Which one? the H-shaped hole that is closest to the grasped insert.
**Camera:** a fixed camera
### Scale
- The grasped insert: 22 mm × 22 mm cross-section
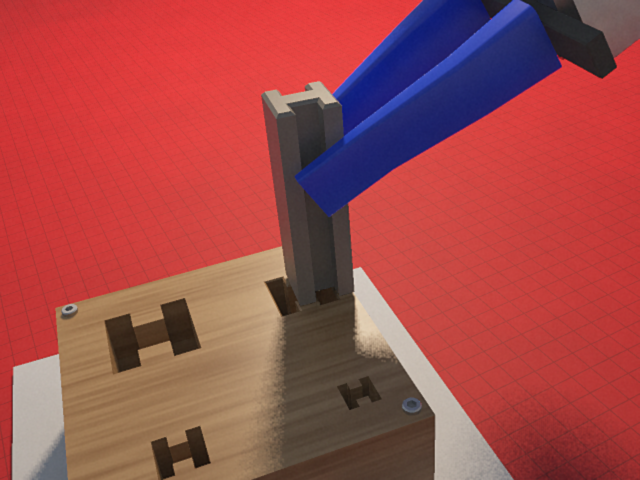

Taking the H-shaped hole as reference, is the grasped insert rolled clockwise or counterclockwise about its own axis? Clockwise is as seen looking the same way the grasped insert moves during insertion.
clockwise
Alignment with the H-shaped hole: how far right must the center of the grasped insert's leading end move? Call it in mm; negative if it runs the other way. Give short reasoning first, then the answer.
Tip at (319, 284), H-shaped hole at (301, 290)
Gap along the axis ≈ 0.1 mm
Pushed straight in, it lands at (319, 285)
Its miss has a component of 19.0 px right
Scale that way ≈ 2.53 px/mm
Offset = 19.0 / 2.53 = 7.5 mm
=> -7.5
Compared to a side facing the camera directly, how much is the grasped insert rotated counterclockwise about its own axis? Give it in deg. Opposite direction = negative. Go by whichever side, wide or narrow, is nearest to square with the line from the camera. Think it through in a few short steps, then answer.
Across its tip, its midline runs from (295, 290) to (343, 278)
Square to the camera, that would run from (295, 287) to (344, 282)
So it's rolled about 13° counterclockwise
=> 13
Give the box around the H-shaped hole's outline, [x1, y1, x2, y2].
[267, 268, 336, 314]
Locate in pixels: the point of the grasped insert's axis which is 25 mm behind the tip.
(314, 232)
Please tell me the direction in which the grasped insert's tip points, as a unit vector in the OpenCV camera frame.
[0.08, 0.82, 0.56]
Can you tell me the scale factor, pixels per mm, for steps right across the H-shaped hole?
2.5
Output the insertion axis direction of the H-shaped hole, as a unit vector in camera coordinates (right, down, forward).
[0.08, 0.82, 0.56]
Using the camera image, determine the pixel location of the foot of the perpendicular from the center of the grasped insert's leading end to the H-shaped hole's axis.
(301, 290)
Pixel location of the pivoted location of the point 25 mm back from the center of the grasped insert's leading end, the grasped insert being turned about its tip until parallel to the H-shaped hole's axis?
(314, 232)
